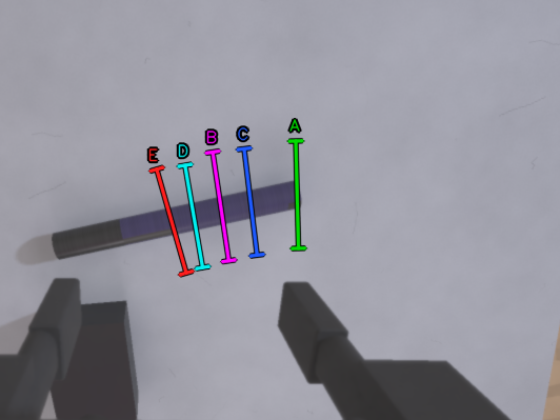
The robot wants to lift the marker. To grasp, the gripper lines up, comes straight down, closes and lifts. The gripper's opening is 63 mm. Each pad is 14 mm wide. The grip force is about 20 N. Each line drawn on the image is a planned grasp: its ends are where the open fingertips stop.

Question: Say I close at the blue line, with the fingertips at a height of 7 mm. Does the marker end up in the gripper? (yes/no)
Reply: yes
